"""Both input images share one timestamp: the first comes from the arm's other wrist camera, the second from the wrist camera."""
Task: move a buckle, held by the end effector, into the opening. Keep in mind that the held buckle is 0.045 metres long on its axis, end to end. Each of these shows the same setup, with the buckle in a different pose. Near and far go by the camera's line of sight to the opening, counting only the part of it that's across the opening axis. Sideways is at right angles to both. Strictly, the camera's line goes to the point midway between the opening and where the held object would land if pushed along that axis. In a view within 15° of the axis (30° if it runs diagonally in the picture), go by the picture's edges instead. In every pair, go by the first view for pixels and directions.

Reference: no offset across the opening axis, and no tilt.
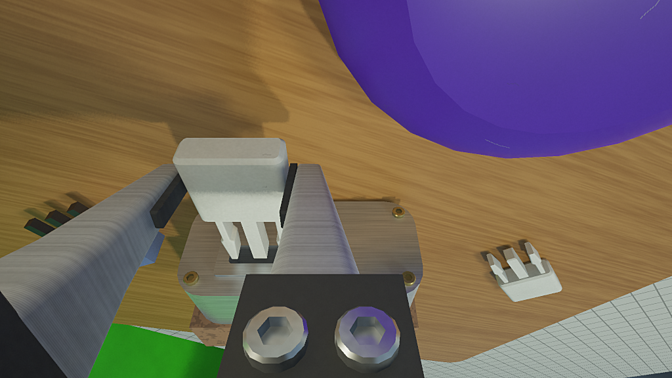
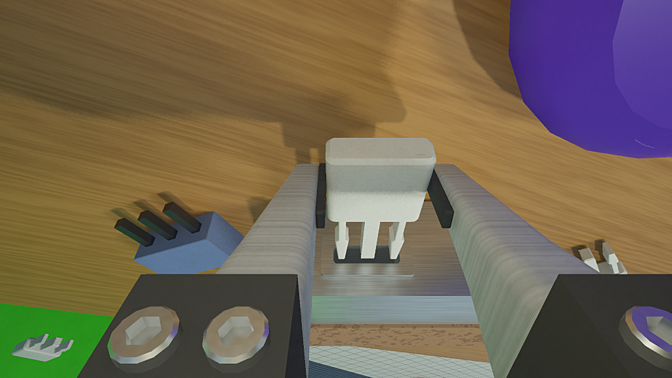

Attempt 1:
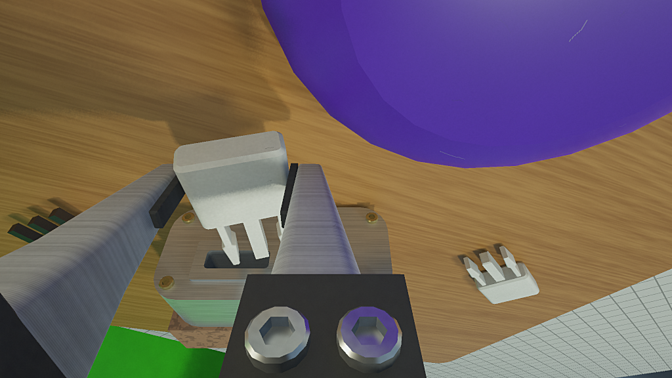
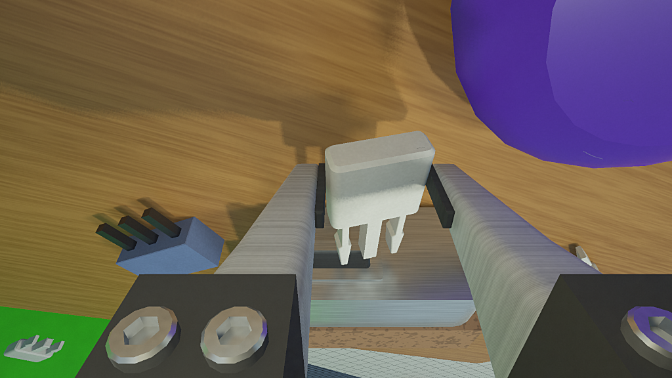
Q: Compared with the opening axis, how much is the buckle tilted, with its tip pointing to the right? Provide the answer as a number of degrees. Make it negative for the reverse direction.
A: 0
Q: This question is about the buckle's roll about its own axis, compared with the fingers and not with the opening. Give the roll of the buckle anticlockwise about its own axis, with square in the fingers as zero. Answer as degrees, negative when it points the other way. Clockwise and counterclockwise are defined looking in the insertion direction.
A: 14
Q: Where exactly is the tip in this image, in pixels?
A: (261, 250)
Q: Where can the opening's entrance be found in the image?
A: (237, 259)
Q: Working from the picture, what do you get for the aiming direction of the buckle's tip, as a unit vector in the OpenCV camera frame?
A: [0.00, 0.65, 0.76]

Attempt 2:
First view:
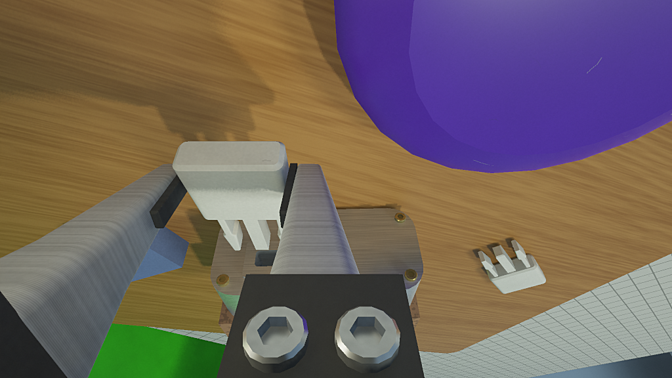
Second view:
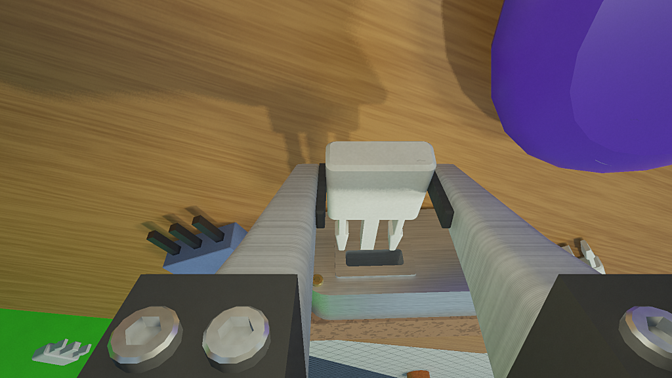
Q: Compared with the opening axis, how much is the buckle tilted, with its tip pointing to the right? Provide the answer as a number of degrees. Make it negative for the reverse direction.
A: 2
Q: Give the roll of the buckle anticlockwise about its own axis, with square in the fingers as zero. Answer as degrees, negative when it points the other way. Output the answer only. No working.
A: 0
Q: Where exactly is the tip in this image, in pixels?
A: (263, 242)
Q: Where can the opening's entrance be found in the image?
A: (284, 257)
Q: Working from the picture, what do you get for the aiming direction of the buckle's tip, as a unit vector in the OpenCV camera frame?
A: [0.00, 0.57, 0.82]
